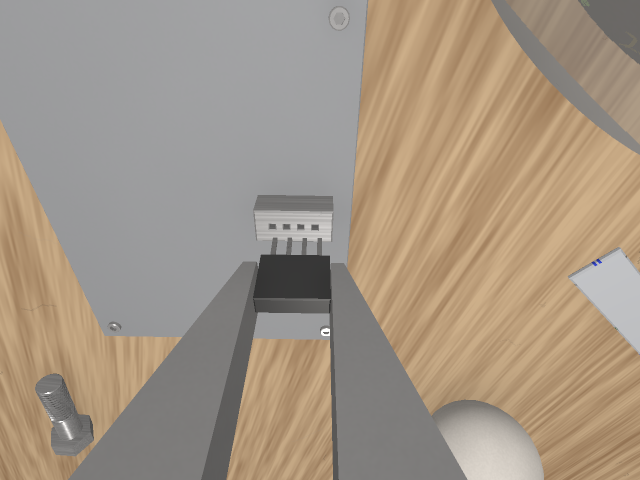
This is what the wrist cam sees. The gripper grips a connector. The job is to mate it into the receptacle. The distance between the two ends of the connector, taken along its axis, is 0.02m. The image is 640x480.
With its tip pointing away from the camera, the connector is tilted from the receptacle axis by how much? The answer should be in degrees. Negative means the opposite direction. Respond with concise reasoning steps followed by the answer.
Tip at (297, 239)
20 mm back along its center line: (292, 306)
If it were straight, that would be at (291, 298)
The difference has a component of 8.4 px farther from the camera
At about 3.72 px/mm, that's 8.4 / 3.72 = 2.3 mm
Its back end leans asin(2.3 / 20) = 7° that way, so its tip points closer to the camera
Answer: -7
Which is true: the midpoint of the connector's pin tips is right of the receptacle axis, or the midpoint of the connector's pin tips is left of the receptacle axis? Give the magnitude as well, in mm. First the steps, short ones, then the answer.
Tip at (297, 239), receptacle at (293, 227)
Gap along the axis ≈ 4.5 mm
Pushed straight in, it lands at (298, 229)
Its miss has a component of 4.9 px right
Scale that way ≈ 4.05 px/mm
Offset = 4.9 / 4.05 = 1.2 mm
Answer: right, 1.2 mm
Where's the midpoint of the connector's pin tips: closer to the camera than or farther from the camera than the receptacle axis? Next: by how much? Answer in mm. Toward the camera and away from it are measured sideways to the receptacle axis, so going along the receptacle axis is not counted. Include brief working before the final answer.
Tip at (297, 239), receptacle at (293, 227)
Gap along the axis ≈ 4.5 mm
Pushed straight in, it lands at (298, 229)
Its miss has a component of 1.2 px farther from the camera
Scale that way ≈ 3.39 px/mm
Offset = 1.2 / 3.39 = 0.4 mm
Answer: farther, 0.4 mm
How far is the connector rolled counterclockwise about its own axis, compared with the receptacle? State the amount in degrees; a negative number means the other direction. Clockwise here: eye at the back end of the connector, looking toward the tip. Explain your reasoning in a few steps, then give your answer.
Across its tip, its midline runs from (273, 238) to (321, 239)
Matched to the receptacle, that would run from (273, 238) to (321, 239)
So it's rolled about 0°
Answer: 0
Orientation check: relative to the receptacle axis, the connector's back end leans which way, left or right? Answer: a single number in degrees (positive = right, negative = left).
1
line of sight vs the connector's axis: 41°
